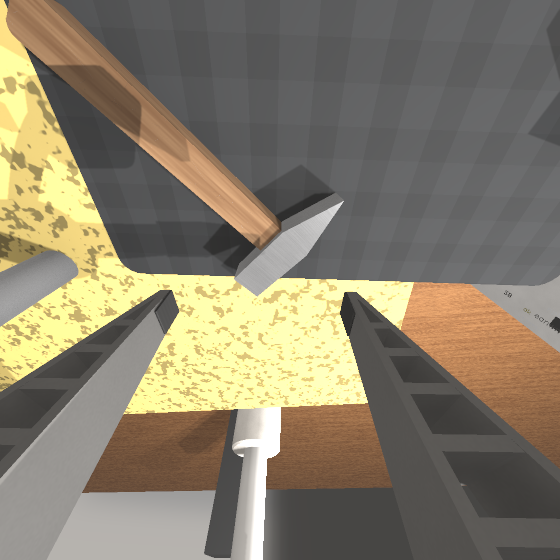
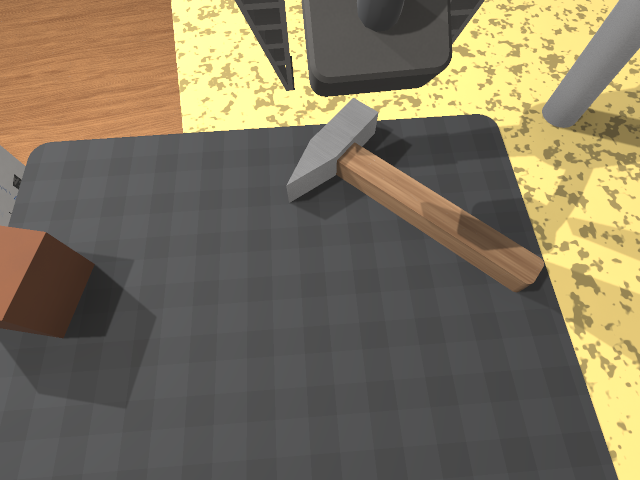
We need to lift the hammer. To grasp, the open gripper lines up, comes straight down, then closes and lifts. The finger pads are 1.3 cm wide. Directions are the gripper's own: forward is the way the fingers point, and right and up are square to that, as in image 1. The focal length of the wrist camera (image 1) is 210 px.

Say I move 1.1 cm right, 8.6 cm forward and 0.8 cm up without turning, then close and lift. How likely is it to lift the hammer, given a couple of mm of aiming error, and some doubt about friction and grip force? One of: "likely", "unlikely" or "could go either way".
unlikely
